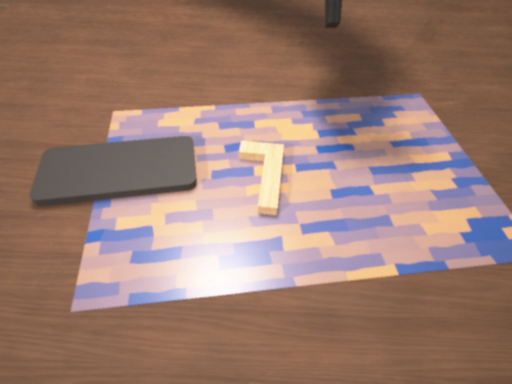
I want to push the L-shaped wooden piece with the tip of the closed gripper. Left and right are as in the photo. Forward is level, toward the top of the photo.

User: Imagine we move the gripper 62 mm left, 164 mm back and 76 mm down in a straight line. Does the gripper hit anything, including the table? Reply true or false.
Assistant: false
